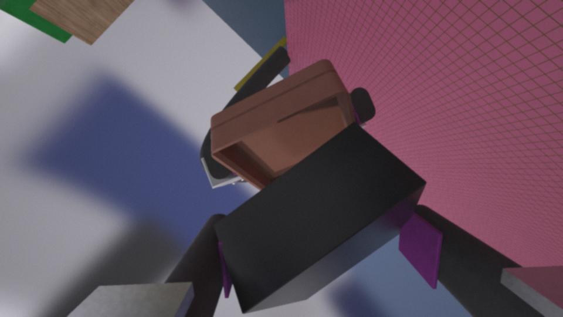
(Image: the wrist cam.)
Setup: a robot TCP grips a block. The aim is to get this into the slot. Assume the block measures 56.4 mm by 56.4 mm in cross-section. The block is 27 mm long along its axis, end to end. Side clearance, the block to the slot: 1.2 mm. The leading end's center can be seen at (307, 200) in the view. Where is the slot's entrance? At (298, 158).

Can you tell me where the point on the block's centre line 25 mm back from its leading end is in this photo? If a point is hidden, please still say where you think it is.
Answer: (344, 254)
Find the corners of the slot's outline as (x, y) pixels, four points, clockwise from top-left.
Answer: (218, 154), (341, 97), (357, 162), (272, 194)
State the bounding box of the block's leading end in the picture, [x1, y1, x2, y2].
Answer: [213, 120, 365, 247]
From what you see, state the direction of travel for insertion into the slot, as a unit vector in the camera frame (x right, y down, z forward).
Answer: [-0.20, -0.81, 0.55]
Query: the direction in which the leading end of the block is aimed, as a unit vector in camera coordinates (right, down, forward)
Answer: [-0.46, -0.66, 0.60]
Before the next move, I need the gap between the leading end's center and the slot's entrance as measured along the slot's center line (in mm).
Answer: 27.7 mm
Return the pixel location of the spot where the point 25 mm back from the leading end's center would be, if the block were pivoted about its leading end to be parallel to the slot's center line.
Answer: (325, 263)
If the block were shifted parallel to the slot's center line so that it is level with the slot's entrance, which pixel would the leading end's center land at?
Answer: (292, 149)
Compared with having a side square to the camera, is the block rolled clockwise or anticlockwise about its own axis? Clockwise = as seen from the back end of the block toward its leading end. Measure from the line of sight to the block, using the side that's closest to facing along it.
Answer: anticlockwise
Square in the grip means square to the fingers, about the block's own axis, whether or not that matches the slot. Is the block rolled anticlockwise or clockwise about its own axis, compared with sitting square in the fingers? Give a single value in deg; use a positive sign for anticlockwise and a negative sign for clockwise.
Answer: +23
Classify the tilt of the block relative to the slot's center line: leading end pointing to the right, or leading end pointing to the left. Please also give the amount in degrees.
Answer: left, 17 degrees
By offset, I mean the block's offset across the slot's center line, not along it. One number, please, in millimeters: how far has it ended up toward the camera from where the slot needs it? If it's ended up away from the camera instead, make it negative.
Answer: +10.2 mm
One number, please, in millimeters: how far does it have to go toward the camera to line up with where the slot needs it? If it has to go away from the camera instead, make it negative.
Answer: -10.2 mm
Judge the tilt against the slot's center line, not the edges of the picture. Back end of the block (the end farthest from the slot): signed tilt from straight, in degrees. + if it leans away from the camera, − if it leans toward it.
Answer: -4°
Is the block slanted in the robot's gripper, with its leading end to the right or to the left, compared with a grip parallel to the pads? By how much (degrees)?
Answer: left, 26 degrees
